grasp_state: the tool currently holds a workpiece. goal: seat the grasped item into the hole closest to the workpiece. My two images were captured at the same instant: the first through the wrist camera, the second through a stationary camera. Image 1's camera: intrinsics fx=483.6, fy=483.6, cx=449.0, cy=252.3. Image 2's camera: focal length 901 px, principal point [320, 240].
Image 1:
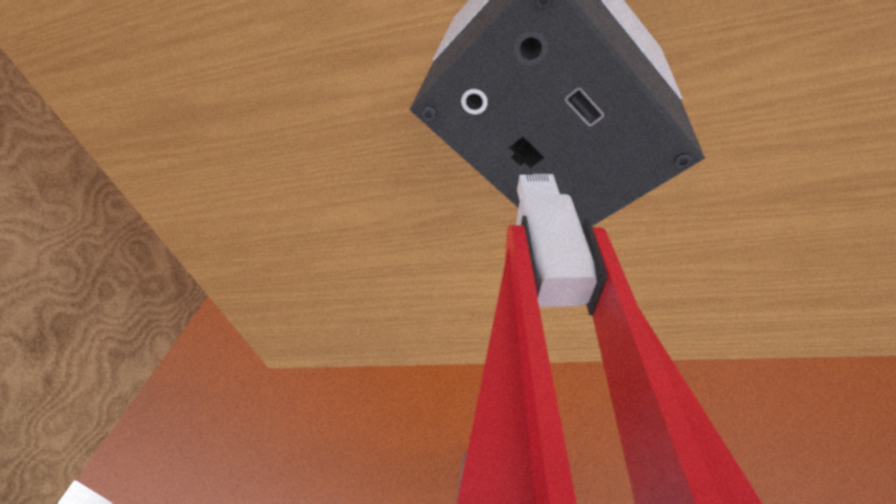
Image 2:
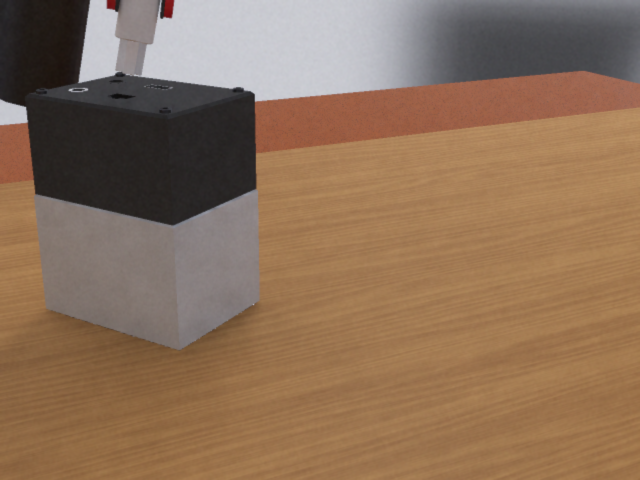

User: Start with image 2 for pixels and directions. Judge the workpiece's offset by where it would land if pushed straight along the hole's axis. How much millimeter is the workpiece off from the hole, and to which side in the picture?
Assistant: 4 mm to the right
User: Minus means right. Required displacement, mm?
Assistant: 4 mm
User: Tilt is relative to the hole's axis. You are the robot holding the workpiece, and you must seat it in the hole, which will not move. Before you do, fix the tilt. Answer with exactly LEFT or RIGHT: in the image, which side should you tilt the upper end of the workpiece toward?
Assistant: LEFT
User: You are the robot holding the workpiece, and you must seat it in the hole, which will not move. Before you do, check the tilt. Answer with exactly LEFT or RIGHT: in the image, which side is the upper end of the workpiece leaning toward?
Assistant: RIGHT
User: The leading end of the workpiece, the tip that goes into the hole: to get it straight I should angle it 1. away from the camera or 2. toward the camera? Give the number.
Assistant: 2
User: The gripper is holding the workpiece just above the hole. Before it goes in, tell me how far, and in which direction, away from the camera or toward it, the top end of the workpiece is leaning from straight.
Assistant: 4 degrees, toward the camera
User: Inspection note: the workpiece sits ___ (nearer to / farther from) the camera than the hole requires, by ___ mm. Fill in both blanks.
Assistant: Nearer to, 4 mm
